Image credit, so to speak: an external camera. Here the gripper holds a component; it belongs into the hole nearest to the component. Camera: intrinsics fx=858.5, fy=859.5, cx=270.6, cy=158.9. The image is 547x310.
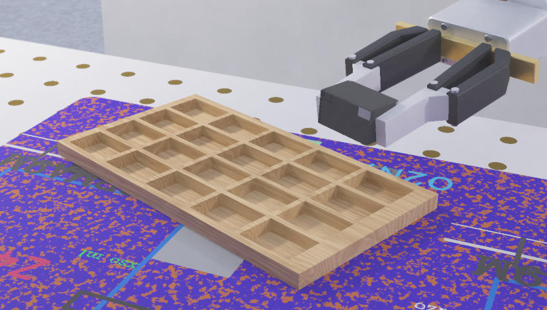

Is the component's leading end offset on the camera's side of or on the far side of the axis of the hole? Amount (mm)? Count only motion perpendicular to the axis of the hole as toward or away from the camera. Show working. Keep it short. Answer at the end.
Leading end at (355, 128), hole at (347, 202)
Gap along the axis ≈ 50.4 mm
Pushed straight in, it lands at (351, 202)
Its miss has a component of 0.3 px away from the camera
Scale that way ≈ 0.77 px/mm
Offset = 0.3 / 0.77 = 0.4 mm
=> Far side, 0.4 mm

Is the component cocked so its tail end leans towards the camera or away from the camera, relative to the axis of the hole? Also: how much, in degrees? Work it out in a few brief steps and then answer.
Leading end at (355, 128)
20 mm back along its center line: (359, 98)
If it were straight, that would be at (357, 97)
The difference has a component of 0.3 px towards the camera
At about 0.64 px/mm, that's 0.3 / 0.64 = 0.5 mm
Its tail end leans asin(0.5 / 20) = 1° that way, so its leading end points away from the camera
=> Towards, 1°

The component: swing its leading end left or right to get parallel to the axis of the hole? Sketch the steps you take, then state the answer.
Leading end at (355, 128)
20 mm back along its center line: (359, 98)
If it were straight, that would be at (357, 97)
The difference has a component of 1.6 px right
At about 1.7 px/mm, that's 1.6 / 1.7 = 0.9 mm
Its tail end leans asin(0.9 / 20) = 3° that way, so its leading end points left
=> Right

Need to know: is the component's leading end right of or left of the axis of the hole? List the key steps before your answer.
Leading end at (355, 128), hole at (347, 202)
Gap along the axis ≈ 50.4 mm
Pushed straight in, it lands at (351, 202)
Its miss has a component of 3.6 px right
Scale that way ≈ 1.6 px/mm
Offset = 3.6 / 1.6 = 2.2 mm
=> Right

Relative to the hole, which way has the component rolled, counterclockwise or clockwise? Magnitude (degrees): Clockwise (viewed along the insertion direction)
Clockwise, 1°

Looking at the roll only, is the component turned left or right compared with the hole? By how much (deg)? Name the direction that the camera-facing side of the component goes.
Left, 1°

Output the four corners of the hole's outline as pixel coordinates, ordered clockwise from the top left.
(309, 198), (337, 184), (385, 206), (358, 221)

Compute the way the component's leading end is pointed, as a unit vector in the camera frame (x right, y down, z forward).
[-0.06, 0.88, 0.47]

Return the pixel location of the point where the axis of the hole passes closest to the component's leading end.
(351, 128)
